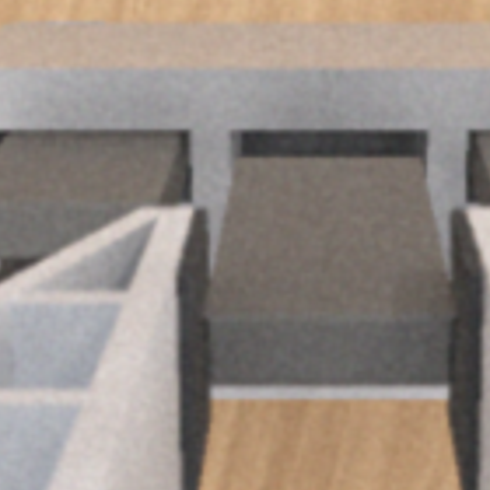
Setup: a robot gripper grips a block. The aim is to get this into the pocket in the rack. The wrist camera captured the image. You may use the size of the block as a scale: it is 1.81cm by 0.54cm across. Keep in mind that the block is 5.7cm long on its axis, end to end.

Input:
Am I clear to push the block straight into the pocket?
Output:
Yes. It's lined up and straight, so push it straight in.
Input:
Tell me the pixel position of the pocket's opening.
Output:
(328, 166)
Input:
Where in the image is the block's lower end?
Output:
(328, 183)
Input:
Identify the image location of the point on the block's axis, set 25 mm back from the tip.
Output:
(329, 244)
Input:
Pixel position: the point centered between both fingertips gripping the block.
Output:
(329, 313)
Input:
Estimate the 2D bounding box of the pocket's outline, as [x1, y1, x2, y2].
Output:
[229, 129, 428, 202]
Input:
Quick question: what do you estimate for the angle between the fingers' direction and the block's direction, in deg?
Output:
0
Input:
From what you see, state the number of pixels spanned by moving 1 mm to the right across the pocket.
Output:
9.8
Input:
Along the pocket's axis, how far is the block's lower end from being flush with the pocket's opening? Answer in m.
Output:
Unclear when looking along the axis: probably 0.0000 to 0.0140 m. A side view would settle it.
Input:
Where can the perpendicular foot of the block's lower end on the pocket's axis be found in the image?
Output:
(328, 183)
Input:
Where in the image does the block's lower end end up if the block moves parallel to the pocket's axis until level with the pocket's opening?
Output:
(328, 165)
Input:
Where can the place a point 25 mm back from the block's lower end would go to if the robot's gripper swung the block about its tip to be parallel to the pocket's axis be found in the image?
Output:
(328, 244)
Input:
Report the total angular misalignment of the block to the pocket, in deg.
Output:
0
